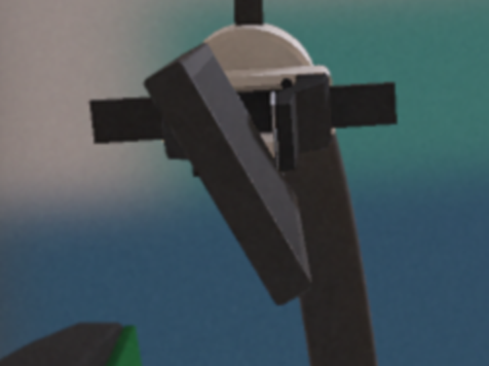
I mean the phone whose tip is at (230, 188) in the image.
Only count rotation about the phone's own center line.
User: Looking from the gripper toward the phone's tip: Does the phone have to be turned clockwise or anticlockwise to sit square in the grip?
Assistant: anticlockwise
